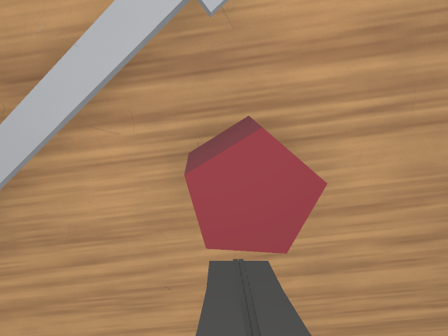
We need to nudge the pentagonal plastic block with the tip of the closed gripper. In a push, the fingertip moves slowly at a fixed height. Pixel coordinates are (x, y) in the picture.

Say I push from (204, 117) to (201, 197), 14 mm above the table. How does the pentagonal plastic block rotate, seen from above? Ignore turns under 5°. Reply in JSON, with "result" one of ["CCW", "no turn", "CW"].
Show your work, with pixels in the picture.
In the picture, it goes mostly down.
The center of mass is at (246, 185). Projected to the push's height, it's at (245, 180).
The push's line passes left of the center of mass.
Pushing down, left of the center of mass, turns it counterclockwise.
Answer: {"result": "CCW"}
